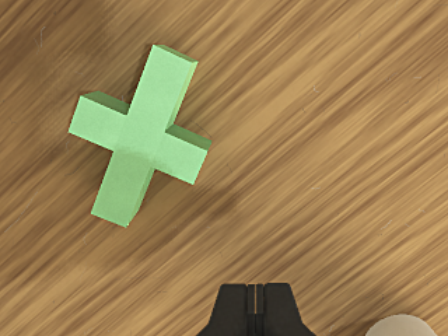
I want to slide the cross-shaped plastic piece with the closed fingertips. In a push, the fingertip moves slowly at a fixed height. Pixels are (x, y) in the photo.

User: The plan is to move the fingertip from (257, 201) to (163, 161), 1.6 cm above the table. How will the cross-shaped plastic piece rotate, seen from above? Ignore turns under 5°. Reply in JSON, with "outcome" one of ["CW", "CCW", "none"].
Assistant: {"outcome": "CW"}
